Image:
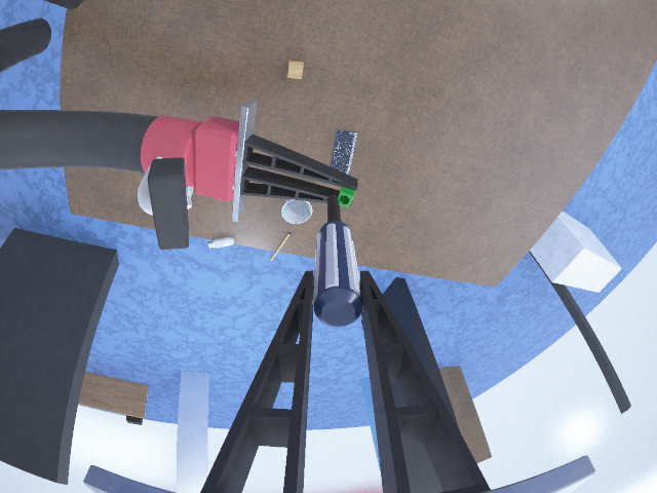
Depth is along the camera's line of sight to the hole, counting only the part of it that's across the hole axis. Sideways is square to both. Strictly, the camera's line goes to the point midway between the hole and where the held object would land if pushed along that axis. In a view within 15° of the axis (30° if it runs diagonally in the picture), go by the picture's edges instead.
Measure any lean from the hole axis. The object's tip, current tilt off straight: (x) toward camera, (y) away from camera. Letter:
y
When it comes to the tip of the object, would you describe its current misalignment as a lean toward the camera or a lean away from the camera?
Away
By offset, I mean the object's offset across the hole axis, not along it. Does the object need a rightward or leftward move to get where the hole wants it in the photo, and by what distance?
Rightward, 8.5 mm
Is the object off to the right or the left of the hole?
It's off to the left.
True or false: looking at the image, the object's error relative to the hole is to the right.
False
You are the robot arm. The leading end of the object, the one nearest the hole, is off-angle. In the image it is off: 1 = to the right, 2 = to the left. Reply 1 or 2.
2
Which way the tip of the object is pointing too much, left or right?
It points too much to the left.
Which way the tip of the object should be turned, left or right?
It should be turned to the right.
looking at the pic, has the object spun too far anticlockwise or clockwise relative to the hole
anticlockwise
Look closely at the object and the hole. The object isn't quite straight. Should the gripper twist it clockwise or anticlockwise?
clockwise
